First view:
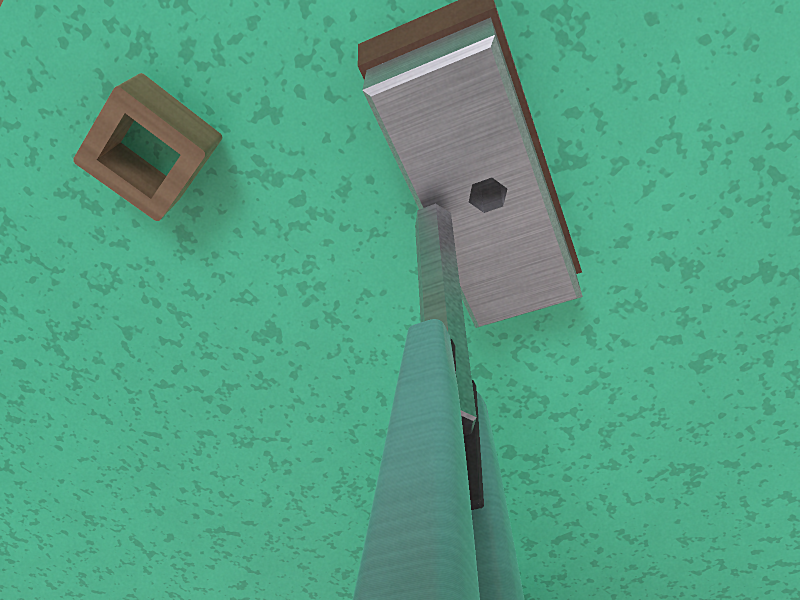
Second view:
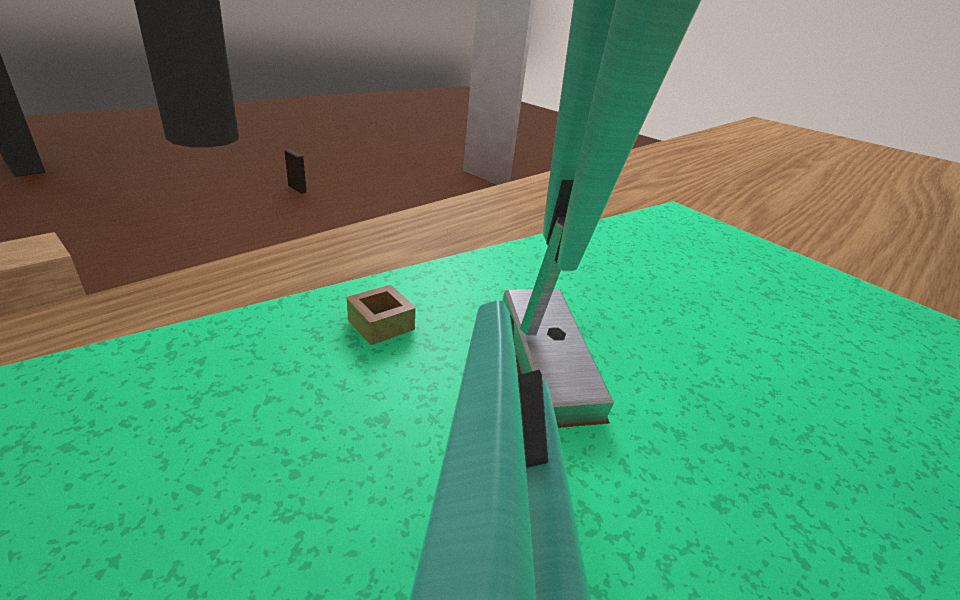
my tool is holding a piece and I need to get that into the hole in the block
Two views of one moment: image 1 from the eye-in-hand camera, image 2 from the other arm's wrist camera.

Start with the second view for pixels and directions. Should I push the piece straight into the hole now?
No. Swing the piece's tail end 4° left and 5° away from the camera, pivoting on its tip. Move the piece 13 mm right and 6 mm away from the camera. Then push it straight in.
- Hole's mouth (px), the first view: (487, 195)
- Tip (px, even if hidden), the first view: (432, 218)
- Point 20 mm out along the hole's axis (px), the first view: (493, 241)
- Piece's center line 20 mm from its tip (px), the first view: (437, 272)
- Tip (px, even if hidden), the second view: (528, 329)
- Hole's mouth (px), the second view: (556, 333)
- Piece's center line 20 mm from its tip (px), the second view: (539, 299)
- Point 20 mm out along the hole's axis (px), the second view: (566, 301)
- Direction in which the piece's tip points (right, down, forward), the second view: [-0.16, 0.69, 0.70]
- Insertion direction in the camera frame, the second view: [-0.12, 0.76, 0.64]
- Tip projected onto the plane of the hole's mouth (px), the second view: (527, 334)
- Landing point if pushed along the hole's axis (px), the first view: (432, 211)
